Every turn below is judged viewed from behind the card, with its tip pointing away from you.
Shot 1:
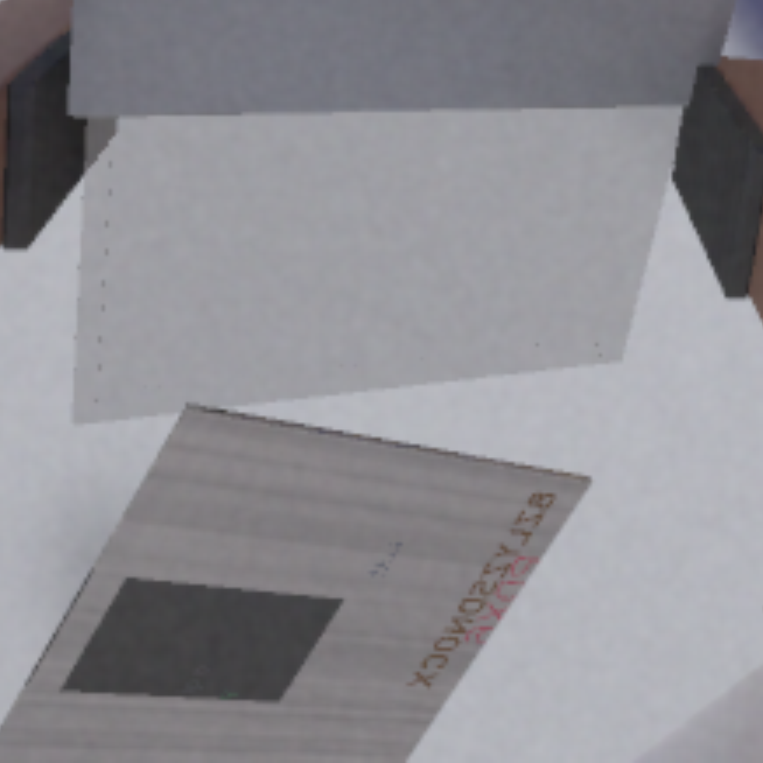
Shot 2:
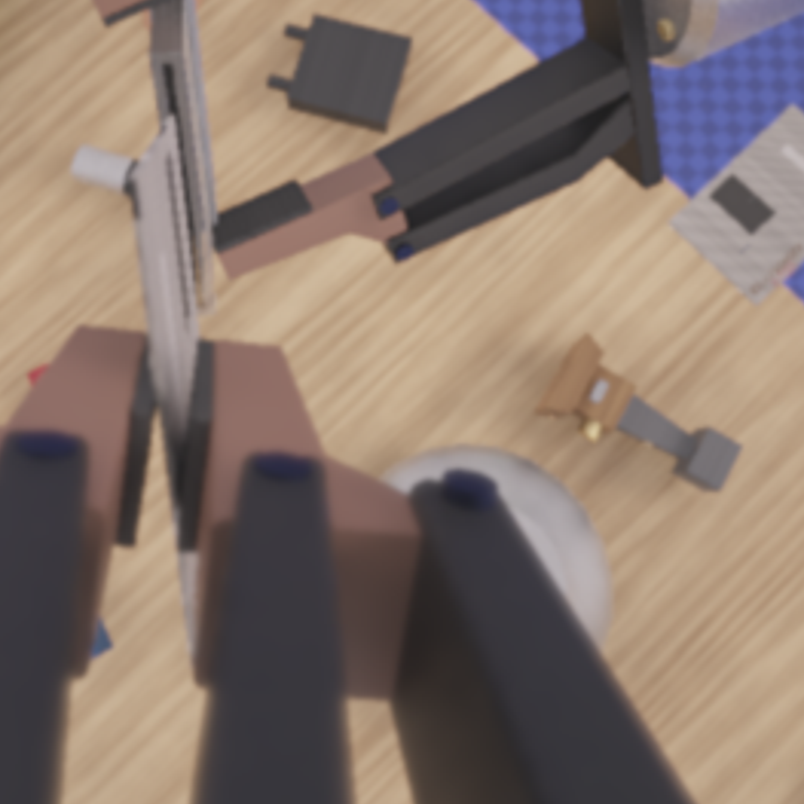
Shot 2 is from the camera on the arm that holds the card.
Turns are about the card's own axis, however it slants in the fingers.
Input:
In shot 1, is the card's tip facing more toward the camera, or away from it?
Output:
Toward

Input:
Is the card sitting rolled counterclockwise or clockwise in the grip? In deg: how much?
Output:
Counterclockwise, 13°
